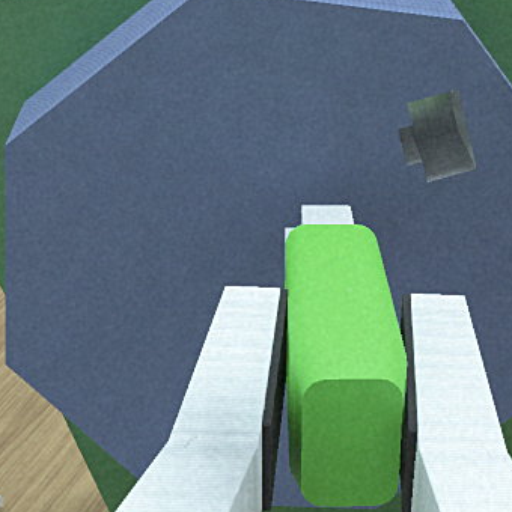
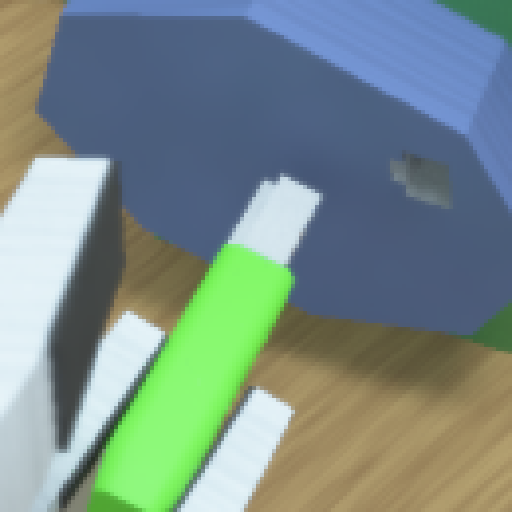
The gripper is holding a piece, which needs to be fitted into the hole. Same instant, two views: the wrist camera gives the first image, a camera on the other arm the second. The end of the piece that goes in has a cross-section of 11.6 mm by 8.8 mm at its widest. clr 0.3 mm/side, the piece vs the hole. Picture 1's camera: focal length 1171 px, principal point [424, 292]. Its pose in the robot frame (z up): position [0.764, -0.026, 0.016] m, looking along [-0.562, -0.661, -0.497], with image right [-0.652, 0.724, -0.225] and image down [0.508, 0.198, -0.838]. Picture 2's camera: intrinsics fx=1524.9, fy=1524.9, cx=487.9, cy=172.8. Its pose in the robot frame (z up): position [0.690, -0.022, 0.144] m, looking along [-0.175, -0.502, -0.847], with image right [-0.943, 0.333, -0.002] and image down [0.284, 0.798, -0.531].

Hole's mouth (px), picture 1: [442, 136]
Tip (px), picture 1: [325, 245]
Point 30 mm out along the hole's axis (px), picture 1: [483, 228]
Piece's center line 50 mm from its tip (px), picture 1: [347, 416]
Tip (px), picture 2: [294, 203]
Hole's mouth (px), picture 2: [427, 180]
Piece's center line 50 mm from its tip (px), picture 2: [140, 483]
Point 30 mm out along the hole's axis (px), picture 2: [349, 355]
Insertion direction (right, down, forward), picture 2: [0.34, -0.80, 0.50]
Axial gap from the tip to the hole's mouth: 0.59 cm
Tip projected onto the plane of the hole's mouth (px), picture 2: [309, 172]
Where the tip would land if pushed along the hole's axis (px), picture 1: [322, 227]
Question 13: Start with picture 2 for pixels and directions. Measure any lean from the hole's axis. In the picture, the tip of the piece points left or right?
right
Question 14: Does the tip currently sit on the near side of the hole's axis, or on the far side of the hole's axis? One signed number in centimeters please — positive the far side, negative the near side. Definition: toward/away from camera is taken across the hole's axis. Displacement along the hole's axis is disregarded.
1.38
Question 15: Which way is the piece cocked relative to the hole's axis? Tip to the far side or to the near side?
Far side
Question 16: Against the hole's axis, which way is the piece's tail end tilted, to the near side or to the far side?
Near side
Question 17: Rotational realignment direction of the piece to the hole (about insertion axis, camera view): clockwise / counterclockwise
counterclockwise
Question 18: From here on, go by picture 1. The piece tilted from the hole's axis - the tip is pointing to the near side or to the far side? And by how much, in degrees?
Far side, 6 degrees
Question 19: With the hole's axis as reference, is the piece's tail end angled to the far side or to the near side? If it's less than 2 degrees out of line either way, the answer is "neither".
Near side
